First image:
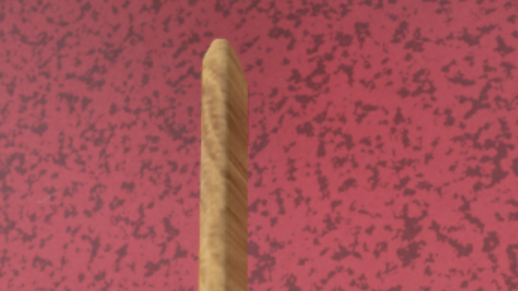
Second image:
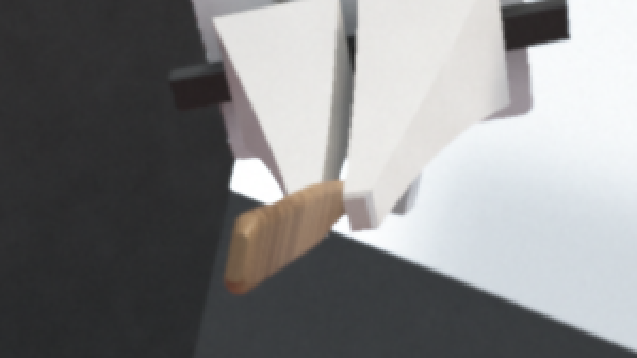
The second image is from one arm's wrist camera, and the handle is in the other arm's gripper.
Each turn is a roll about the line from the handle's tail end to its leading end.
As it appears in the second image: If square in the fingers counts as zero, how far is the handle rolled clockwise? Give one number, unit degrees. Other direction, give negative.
20

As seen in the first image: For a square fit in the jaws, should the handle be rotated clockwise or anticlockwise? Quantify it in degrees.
20° clockwise

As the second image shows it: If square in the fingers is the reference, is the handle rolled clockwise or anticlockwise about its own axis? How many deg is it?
20° clockwise
